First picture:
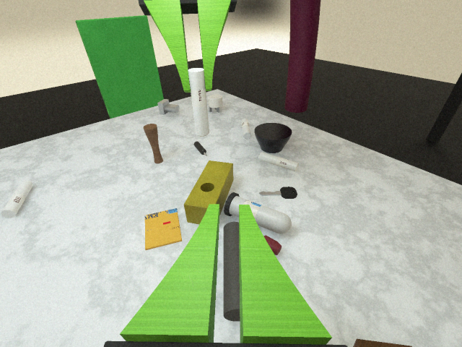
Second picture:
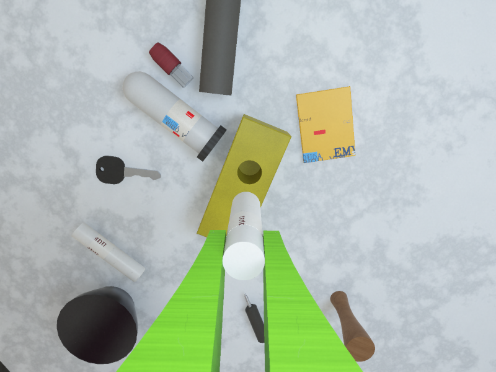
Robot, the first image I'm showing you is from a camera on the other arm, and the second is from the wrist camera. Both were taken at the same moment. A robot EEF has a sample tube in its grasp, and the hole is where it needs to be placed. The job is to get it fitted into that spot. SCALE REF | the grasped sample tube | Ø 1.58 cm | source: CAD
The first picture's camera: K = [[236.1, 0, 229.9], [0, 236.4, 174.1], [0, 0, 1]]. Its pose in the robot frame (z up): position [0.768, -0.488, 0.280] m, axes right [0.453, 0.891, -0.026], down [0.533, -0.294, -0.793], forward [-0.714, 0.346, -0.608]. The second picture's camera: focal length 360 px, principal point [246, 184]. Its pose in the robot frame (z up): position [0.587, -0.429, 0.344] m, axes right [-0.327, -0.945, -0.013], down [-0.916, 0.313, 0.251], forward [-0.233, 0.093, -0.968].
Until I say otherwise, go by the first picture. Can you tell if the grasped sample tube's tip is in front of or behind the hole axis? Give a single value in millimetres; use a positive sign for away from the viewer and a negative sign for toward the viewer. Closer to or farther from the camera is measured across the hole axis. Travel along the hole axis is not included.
0

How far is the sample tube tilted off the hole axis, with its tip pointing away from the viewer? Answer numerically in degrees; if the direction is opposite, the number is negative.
0
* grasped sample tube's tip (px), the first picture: [202, 133]
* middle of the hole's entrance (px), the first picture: [207, 187]
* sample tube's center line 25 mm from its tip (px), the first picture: [200, 113]
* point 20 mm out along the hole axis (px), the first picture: [206, 175]
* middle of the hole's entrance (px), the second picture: [249, 172]
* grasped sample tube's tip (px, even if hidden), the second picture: [246, 204]
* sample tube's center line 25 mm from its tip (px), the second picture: [245, 219]
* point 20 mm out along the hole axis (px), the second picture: [249, 178]
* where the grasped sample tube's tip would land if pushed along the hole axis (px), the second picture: [247, 172]
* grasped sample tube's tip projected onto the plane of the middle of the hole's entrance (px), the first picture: [208, 186]

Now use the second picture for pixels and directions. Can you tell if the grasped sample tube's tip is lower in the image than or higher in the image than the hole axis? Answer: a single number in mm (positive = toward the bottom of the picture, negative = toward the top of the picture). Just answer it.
0

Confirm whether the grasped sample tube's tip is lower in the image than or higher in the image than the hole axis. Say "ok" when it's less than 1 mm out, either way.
ok
